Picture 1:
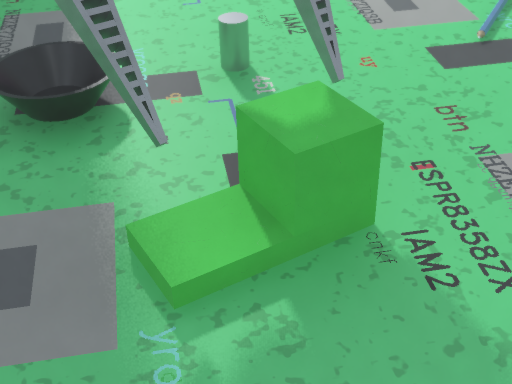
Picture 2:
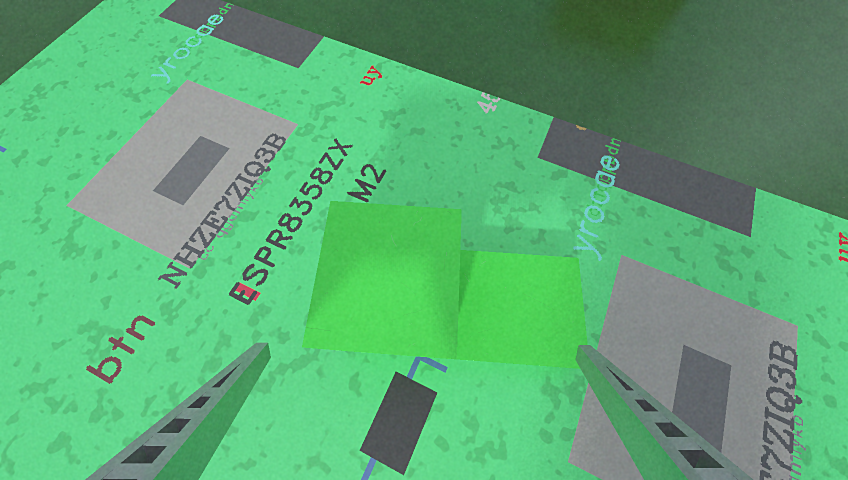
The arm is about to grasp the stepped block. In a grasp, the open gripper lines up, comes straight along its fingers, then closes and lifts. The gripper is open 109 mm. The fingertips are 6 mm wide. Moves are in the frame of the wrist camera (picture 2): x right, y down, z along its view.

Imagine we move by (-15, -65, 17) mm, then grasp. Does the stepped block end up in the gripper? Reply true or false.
false
